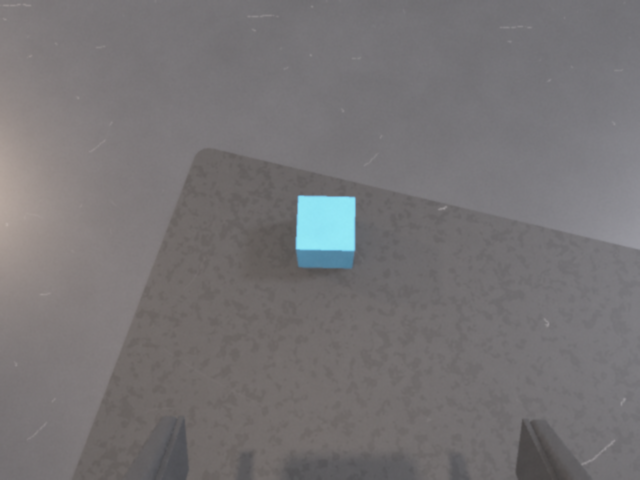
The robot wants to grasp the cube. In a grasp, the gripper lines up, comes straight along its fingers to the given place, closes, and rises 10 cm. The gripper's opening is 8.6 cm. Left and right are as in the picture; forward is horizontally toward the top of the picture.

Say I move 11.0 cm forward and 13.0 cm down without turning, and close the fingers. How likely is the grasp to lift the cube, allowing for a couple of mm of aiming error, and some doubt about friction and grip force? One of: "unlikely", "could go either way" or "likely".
likely
